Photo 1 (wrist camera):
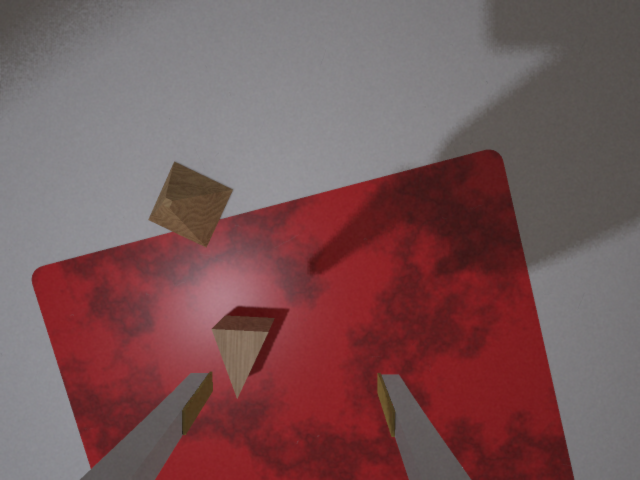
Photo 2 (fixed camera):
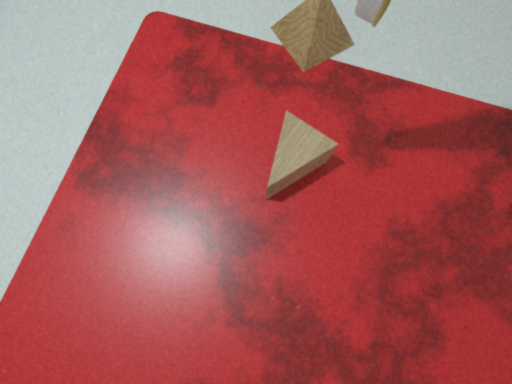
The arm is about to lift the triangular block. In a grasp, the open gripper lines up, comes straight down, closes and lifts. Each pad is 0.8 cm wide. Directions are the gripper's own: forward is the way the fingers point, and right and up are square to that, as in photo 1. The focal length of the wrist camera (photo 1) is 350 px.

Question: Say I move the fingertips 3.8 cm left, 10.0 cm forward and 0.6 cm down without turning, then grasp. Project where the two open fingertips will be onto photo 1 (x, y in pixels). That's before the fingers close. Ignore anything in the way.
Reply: (202, 320) and (299, 321)

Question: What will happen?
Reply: It's held firmly, and lifts cleanly.

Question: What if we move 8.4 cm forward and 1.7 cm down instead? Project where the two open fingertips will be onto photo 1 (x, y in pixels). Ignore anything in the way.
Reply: (253, 345) and (356, 346)

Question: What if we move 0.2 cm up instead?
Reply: (212, 376) and (377, 377)

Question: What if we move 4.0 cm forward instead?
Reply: (236, 344) and (364, 345)

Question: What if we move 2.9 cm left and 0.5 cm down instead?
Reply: (142, 392) and (306, 393)
